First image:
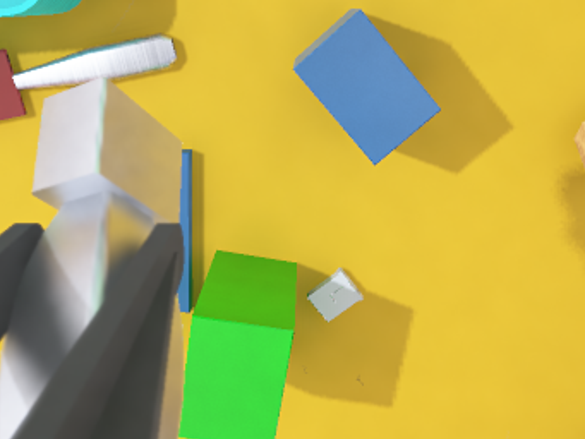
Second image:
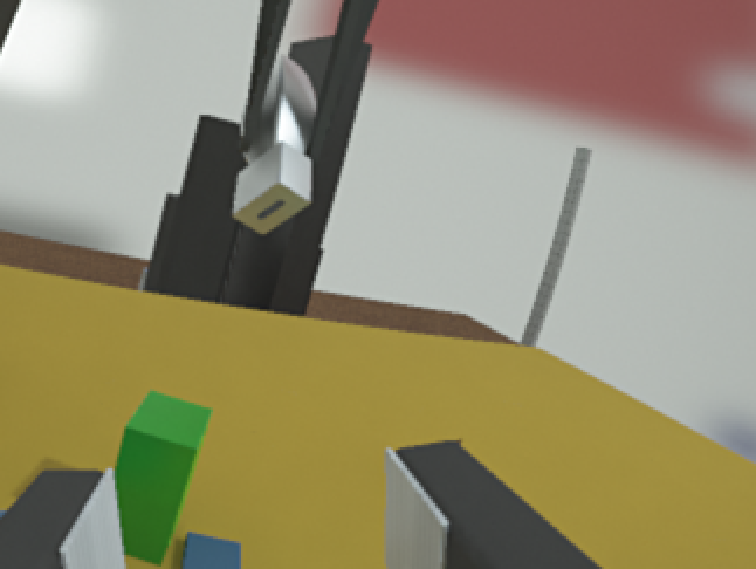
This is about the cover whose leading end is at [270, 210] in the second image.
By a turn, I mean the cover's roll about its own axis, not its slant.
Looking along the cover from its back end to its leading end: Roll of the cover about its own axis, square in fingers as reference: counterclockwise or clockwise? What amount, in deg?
24.6° counterclockwise
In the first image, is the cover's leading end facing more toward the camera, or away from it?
away
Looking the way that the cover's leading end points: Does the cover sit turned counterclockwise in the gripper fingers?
yes
